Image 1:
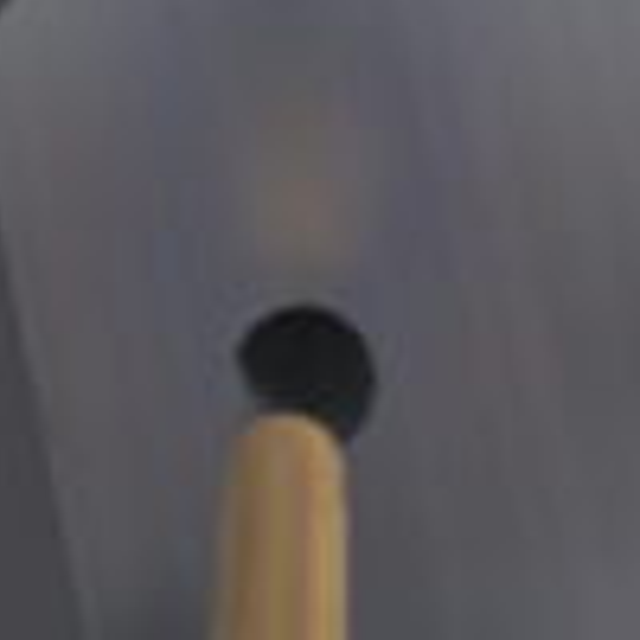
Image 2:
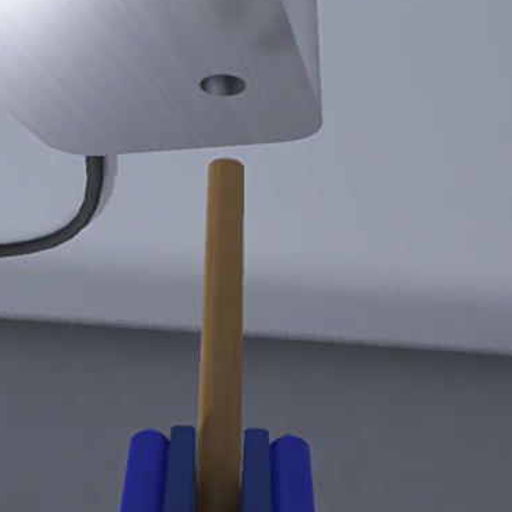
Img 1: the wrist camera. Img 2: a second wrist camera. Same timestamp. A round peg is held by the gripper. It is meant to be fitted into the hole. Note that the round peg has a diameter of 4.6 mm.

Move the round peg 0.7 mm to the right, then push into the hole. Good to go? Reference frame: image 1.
Yes. It's already straight, so go ahead.
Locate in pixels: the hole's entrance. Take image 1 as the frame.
(303, 380)
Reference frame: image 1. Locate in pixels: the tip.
(284, 472)
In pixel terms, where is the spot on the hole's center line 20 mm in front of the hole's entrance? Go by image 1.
(302, 566)
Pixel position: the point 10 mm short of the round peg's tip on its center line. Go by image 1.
(281, 574)
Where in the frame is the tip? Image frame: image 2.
(226, 163)
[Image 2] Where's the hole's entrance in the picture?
(223, 85)
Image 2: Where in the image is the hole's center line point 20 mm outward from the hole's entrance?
(218, 235)
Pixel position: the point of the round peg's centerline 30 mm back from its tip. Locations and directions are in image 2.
(219, 438)
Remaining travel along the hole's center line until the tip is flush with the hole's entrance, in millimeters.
10.9 mm
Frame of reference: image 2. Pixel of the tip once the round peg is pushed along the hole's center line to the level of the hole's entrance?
(228, 85)
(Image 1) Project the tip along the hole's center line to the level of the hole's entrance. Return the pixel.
(287, 379)
